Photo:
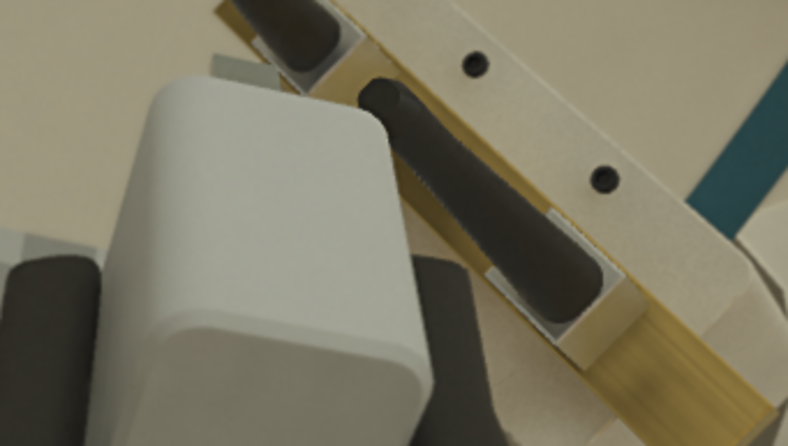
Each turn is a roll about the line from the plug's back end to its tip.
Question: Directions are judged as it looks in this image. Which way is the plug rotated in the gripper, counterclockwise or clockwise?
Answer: Clockwise
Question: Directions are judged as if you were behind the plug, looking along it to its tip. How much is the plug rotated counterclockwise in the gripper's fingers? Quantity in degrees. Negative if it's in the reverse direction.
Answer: -15
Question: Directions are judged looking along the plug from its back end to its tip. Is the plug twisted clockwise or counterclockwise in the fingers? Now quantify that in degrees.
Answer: Clockwise, 15 degrees
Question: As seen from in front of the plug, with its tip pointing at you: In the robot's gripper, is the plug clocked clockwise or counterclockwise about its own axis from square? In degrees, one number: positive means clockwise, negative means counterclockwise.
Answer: -15
